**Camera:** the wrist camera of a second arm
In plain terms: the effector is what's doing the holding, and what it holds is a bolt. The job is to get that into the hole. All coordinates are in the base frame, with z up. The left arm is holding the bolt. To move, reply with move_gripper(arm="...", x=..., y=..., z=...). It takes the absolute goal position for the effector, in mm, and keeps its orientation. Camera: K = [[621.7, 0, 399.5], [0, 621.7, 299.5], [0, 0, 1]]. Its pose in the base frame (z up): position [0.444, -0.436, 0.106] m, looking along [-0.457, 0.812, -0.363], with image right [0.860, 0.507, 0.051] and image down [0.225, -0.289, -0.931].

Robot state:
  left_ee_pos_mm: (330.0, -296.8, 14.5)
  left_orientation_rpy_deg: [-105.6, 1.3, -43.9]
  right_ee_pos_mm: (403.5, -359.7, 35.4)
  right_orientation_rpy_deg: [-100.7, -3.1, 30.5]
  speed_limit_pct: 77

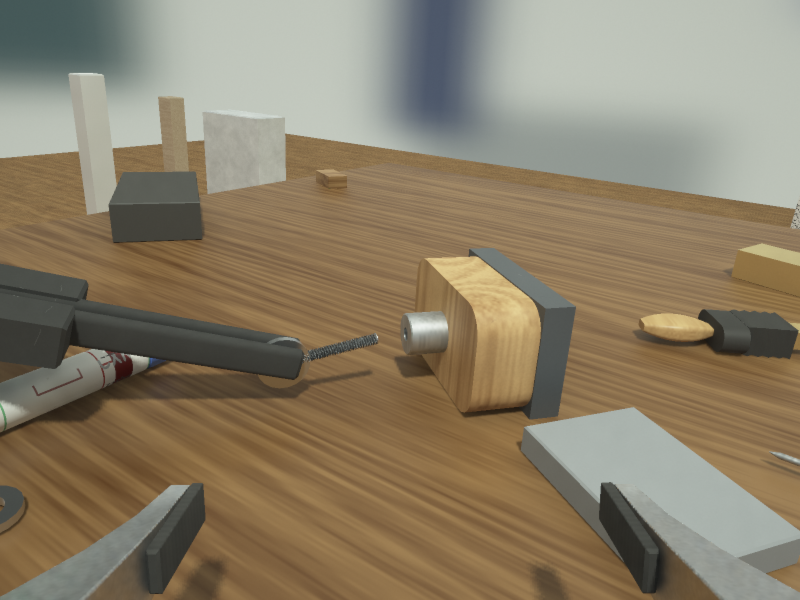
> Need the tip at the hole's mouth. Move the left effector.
move_gripper(arm="left", x=335.7, y=-287.6, z=14.2)
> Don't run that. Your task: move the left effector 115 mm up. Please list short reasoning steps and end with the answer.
Now at (330.0, -296.8, 14.5)
Move by (0.0, 0.0, 115.0)
x: 330.0 + 0.0 = 330.0
y: -296.8 + 0.0 = -296.8
z: 14.5 + 115.0 = 129.5
So: move_gripper(arm="left", x=330.0, y=-296.8, z=129.5)
